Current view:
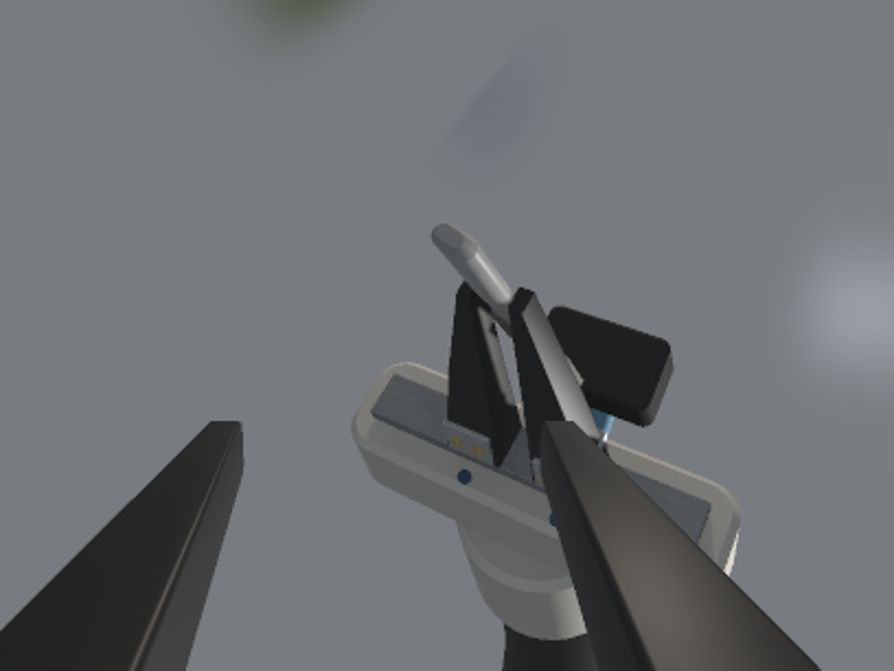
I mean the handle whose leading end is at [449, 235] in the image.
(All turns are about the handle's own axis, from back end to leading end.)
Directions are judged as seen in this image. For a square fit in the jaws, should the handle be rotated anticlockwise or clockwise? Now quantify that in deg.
anticlockwise, 15 degrees
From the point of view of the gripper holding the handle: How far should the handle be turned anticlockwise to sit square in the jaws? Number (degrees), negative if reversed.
-15
